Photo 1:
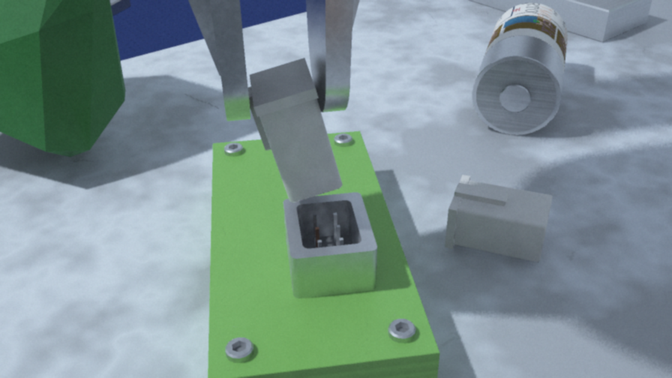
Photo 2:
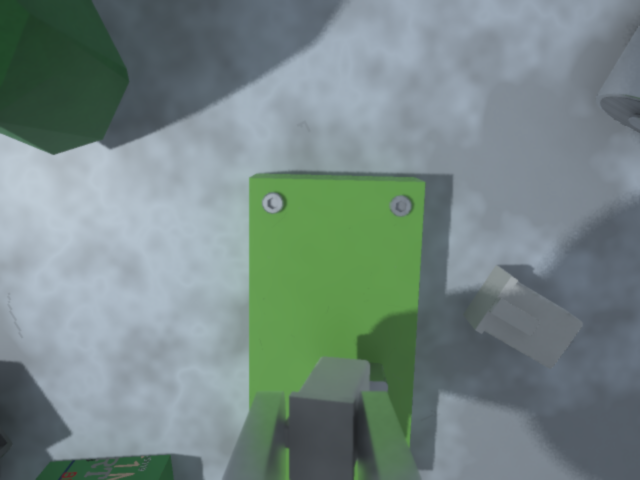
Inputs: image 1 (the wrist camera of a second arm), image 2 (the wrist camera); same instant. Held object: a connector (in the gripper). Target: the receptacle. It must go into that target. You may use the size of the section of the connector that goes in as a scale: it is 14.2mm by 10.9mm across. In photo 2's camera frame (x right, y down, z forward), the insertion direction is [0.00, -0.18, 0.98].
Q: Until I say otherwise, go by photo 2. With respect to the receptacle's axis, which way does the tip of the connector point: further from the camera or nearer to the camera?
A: Further
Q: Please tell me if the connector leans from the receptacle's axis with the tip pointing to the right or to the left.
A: Right
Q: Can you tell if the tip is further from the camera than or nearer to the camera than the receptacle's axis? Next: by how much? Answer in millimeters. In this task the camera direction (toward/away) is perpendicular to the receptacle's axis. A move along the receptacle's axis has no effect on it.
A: Nearer, 10.0 mm
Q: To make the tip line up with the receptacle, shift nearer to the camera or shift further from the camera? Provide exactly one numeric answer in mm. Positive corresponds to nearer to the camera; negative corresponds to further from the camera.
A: -10.0
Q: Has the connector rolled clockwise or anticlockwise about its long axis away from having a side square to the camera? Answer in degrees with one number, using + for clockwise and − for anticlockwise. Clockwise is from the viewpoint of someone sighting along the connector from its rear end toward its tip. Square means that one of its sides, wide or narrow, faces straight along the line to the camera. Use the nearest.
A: -22
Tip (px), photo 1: x=312, y=178
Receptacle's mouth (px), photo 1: x=327, y=223
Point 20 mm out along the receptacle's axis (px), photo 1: x=325, y=133
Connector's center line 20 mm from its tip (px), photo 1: x=284, y=91
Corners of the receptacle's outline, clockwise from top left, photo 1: x=295, y=204, x=350, y=199, x=362, y=243, x=303, y=249
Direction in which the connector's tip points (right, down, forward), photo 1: [0.25, 0.81, 0.54]
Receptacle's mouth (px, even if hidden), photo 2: x=350, y=421
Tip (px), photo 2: x=344, y=389
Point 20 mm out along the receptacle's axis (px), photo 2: x=355, y=476
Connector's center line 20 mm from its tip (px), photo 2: x=323, y=436
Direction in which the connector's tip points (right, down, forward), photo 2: [0.23, -0.13, 0.96]
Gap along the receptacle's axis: 4.4 mm
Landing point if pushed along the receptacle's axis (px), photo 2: x=343, y=380
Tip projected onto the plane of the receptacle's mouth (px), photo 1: x=313, y=196
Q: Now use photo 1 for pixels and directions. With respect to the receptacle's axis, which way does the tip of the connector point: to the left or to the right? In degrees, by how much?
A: Right, 13°
